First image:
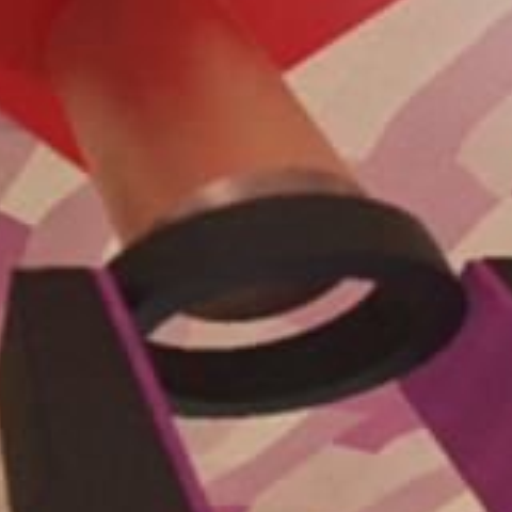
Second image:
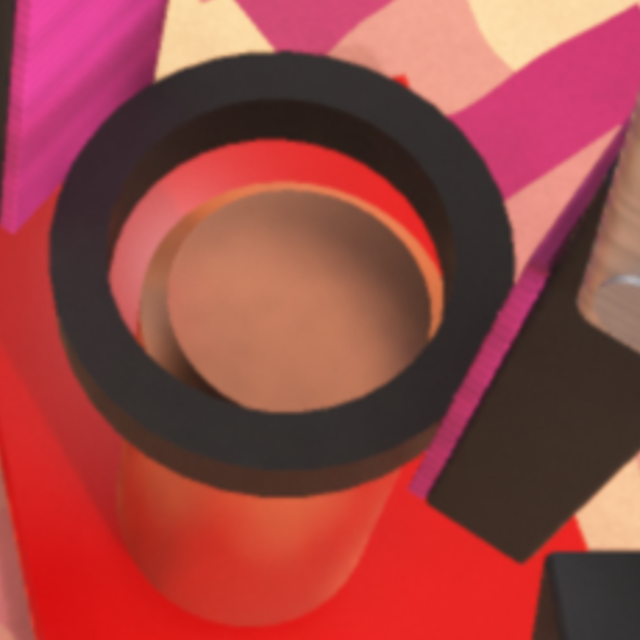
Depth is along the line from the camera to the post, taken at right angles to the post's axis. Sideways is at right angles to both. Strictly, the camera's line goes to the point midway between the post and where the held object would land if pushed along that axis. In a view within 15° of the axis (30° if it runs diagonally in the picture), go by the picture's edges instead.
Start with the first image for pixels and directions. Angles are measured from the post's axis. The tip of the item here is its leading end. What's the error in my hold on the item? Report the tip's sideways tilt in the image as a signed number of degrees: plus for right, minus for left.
4°

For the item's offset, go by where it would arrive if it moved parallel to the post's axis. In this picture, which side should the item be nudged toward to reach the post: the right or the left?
It should be nudged toward the right.

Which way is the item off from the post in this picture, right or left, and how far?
Left, 2.2 mm

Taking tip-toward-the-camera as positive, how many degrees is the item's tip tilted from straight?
6 degrees

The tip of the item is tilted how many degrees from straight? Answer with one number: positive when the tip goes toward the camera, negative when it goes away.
+6°

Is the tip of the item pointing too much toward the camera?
Yes
